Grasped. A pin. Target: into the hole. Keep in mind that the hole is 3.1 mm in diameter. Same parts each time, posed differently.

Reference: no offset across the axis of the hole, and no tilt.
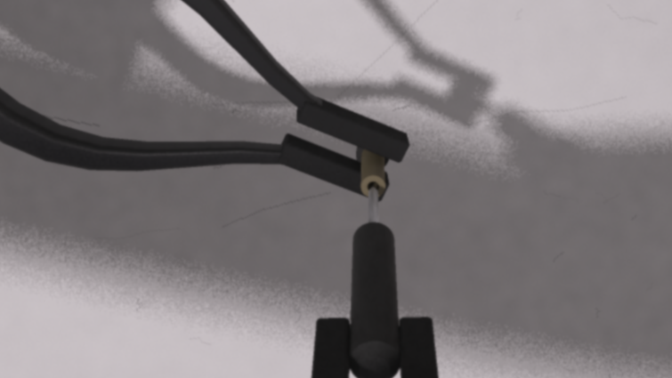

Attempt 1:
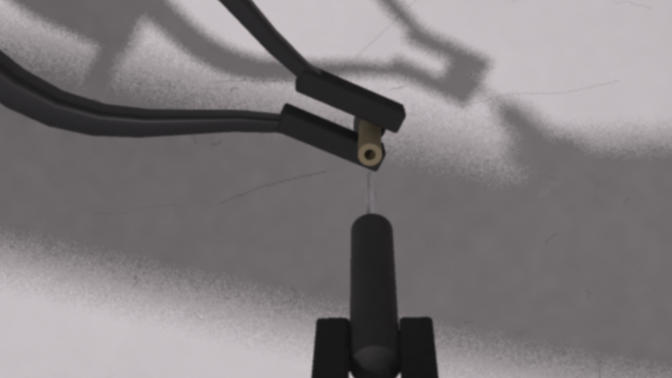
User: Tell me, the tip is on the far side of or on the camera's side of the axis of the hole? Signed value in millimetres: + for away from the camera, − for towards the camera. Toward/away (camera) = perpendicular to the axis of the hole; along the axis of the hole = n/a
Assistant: 1

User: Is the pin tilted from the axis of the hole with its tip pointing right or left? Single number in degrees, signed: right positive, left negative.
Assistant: -1

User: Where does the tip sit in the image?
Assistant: (370, 171)

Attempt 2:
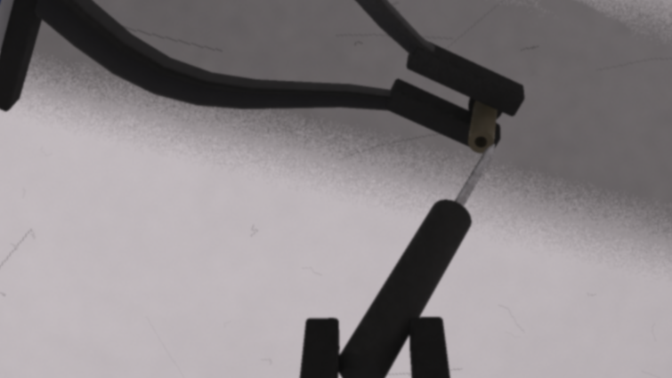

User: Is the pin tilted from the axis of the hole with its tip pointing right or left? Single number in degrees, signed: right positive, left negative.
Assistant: 15

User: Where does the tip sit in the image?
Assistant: (494, 144)

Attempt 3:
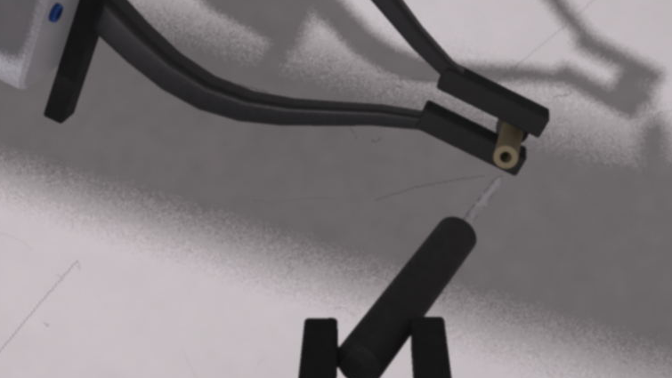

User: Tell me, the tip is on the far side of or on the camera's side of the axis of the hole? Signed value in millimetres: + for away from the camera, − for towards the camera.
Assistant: 2

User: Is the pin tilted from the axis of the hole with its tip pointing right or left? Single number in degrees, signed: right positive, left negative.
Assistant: 13

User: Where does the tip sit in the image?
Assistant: (501, 176)
